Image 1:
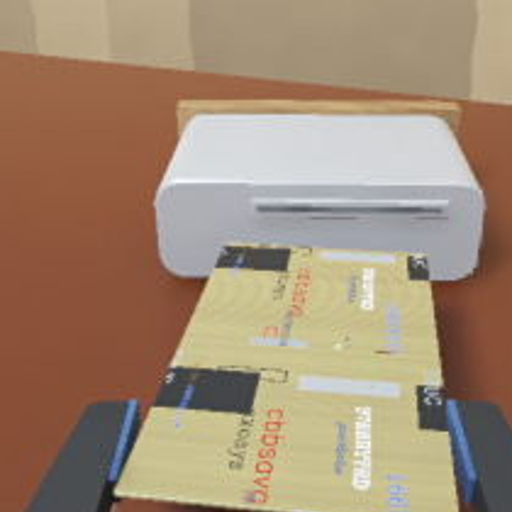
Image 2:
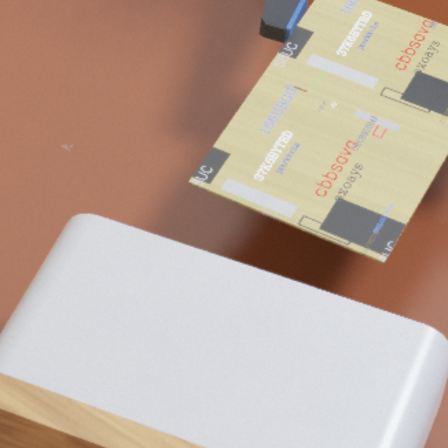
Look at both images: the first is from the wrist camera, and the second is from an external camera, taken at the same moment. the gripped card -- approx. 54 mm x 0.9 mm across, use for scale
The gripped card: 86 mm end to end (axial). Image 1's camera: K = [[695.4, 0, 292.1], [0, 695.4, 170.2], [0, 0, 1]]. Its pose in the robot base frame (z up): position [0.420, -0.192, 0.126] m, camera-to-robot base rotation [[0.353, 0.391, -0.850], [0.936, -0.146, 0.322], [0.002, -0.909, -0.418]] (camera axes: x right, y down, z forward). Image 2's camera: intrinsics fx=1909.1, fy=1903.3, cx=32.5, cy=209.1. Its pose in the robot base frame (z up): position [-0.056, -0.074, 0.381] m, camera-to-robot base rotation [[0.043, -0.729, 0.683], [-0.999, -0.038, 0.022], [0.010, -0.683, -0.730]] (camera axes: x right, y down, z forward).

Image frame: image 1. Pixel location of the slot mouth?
x=349, y=210
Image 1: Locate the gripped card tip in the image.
x=324, y=249
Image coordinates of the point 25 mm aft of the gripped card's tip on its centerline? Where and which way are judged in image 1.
x=316, y=299
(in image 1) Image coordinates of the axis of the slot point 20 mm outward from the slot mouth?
x=353, y=244
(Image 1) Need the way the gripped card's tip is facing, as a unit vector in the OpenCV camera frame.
[0.12, -0.37, 0.92]
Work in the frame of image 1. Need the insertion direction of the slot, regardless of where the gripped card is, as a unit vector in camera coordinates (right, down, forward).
[0.02, -0.42, 0.91]
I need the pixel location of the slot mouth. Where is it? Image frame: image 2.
x=222, y=274
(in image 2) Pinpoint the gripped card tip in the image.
x=284, y=222
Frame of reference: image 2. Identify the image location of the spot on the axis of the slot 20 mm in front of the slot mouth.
x=250, y=220
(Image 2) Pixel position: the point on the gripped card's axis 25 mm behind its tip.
x=325, y=158
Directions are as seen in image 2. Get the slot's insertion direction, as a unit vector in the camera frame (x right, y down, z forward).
[-0.41, 0.66, -0.63]
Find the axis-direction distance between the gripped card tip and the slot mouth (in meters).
0.0230 m
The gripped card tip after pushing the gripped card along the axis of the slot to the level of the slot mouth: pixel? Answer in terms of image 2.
x=253, y=284
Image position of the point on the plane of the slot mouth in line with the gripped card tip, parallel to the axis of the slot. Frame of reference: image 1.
x=322, y=209
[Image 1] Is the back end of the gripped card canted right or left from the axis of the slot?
left
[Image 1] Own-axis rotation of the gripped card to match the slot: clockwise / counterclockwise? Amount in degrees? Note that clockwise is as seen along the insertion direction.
clockwise, 0.1°
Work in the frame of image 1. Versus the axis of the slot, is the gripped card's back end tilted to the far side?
no
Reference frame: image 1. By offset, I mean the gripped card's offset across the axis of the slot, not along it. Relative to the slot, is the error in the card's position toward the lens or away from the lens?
Toward the lens
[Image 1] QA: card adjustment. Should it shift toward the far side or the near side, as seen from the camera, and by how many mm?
Far side, 0.9 mm
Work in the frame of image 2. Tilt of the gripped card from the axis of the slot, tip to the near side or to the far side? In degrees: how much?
far side, 4.1°
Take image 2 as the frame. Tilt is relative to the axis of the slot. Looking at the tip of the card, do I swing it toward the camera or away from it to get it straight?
Toward
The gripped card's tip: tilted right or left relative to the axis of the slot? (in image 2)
left
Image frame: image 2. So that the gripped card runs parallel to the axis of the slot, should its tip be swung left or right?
right
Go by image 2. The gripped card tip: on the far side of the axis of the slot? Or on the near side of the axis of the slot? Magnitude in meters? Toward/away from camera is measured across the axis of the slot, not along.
near side, 0.0018 m
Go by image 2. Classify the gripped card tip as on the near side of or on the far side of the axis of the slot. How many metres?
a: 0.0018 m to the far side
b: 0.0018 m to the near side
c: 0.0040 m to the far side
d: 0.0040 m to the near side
b
